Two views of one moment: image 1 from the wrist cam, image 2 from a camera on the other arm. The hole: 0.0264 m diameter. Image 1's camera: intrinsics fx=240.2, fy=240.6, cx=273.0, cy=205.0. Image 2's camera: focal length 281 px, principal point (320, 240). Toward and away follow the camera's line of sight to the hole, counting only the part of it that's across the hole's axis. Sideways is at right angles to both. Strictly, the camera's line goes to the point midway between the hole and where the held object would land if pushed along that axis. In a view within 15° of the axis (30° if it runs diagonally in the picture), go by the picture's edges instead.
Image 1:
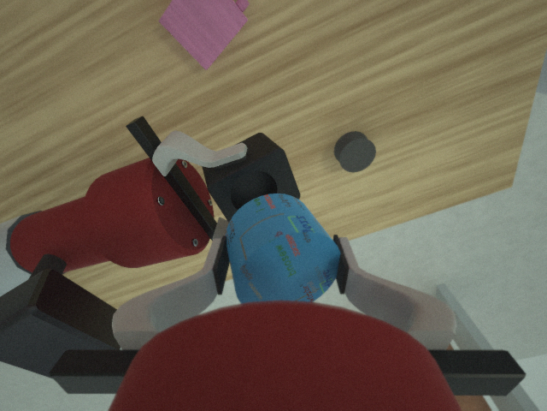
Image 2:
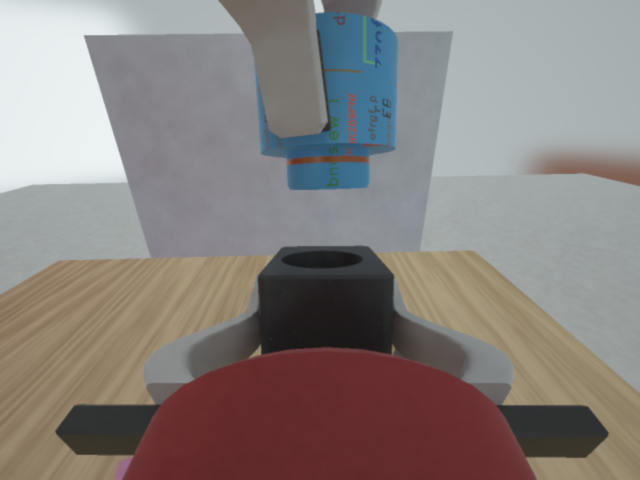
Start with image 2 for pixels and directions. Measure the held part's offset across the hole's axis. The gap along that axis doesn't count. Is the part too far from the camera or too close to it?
Too close to the camera, by 2.4 mm.
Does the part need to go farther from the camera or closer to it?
Farther from the camera, by 2.4 mm.
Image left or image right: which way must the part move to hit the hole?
Image left
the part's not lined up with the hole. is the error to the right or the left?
to the right
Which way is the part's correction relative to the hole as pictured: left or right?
Left
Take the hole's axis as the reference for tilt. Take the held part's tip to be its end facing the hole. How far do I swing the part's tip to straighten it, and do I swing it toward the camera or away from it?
2.8°, toward the camera
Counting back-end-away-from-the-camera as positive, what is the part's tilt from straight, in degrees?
-2.8 degrees
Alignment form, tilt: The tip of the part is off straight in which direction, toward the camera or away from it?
The tip is off straight by 2.8° away from the camera.
